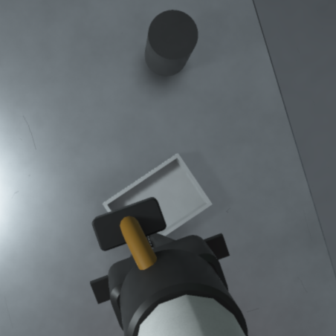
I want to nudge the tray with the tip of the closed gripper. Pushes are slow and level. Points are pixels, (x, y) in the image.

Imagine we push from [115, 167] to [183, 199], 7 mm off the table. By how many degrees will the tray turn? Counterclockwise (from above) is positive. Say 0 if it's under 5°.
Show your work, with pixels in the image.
In the image, it goes mostly right.
The center of mass is at [156, 203].
The push's line passes above the center of mass.
Pushing right, above the center of mass, turns it clockwise.
Answer: -34
